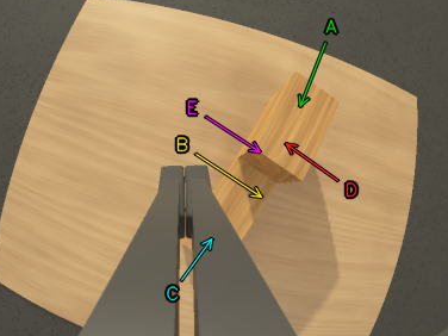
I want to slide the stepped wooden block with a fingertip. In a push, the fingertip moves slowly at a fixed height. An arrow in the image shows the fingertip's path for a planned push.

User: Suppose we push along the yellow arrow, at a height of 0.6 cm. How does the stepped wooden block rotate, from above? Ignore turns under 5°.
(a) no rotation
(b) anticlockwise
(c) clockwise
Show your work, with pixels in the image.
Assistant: The push goes from [195, 154] to [261, 196].
In the image, it goes mostly right.
The center of mass is at [269, 155]. Projected to the push's height, it's at [261, 158].
The push's line passes below the center of mass.
Pushing right, below the center of mass, turns it counterclockwise.
Answer: b
